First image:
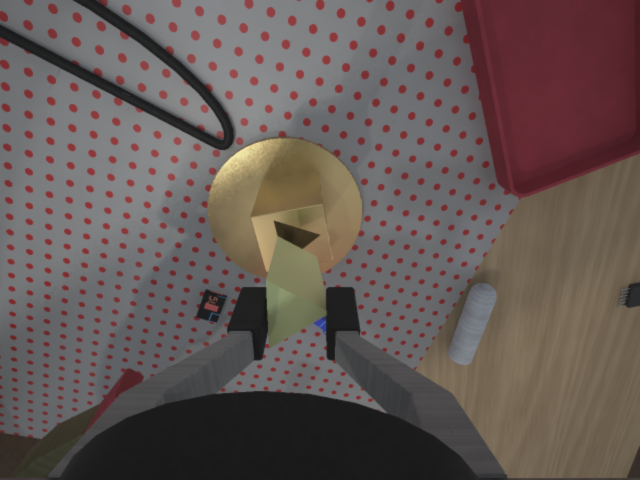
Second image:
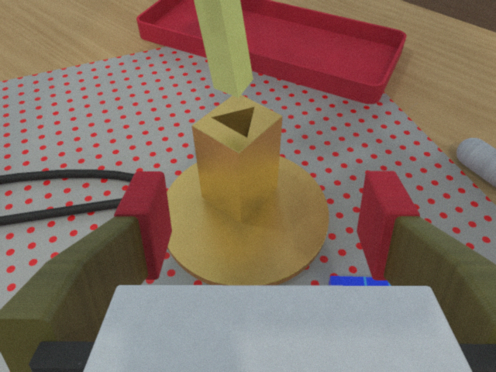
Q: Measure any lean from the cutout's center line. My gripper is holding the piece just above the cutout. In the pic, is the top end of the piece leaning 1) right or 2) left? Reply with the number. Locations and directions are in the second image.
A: 2
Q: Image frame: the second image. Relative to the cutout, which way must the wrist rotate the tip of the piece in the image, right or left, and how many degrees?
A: Left, 8.5 degrees
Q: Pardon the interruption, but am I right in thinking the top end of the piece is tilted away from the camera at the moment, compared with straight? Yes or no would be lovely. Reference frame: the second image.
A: Yes
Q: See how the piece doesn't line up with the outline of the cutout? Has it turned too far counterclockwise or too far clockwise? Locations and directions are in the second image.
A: clockwise
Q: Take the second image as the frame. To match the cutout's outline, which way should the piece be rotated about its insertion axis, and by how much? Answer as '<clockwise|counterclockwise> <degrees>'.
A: counterclockwise 10.1
